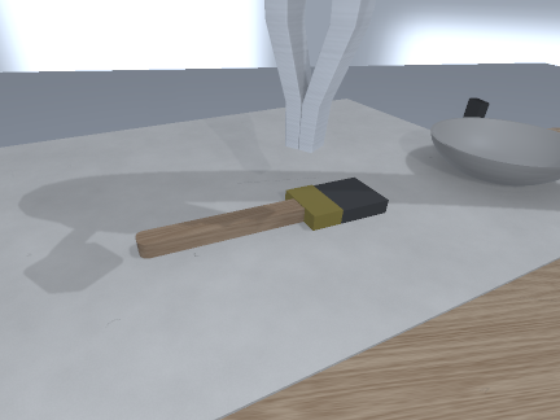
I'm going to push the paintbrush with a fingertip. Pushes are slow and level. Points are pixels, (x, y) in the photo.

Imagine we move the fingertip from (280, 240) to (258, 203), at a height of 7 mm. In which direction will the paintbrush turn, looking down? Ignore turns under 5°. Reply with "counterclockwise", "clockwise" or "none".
clockwise
